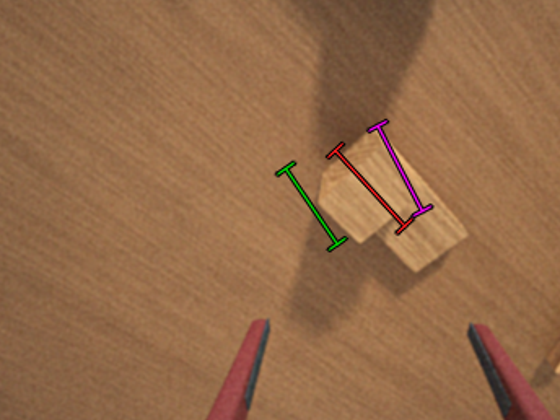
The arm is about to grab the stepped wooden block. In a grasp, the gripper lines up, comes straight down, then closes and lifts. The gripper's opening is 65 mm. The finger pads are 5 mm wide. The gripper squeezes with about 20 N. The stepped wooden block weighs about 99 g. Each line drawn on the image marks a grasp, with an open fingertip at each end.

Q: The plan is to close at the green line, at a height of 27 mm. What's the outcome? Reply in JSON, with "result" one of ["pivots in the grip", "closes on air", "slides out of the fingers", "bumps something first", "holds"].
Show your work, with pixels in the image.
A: Open fingertips: (285, 168) and (337, 244)
Way in: clear.
Between the pads: nothing. They close 11 mm to the side of it.
Answer: {"result": "closes on air"}
